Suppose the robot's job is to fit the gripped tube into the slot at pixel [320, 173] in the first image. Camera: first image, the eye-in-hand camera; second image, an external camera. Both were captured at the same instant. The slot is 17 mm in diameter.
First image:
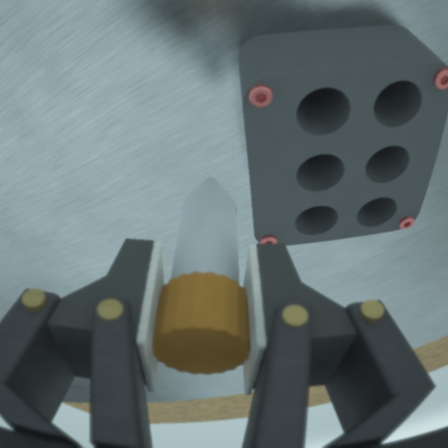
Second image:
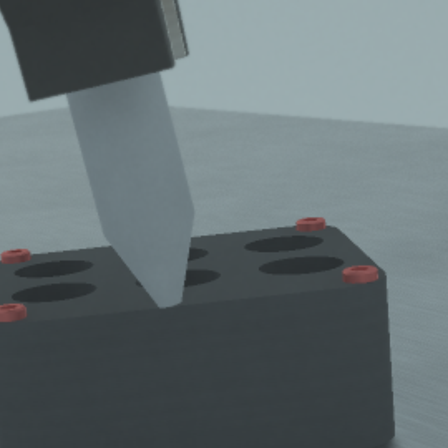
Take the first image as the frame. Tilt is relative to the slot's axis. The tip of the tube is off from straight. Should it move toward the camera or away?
toward

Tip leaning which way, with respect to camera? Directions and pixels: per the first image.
Away from the camera.

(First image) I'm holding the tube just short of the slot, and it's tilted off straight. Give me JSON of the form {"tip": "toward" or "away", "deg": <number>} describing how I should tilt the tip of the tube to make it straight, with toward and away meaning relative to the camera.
{"tip": "toward", "deg": 8.7}

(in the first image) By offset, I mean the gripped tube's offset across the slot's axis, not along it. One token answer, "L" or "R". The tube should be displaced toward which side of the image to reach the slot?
R
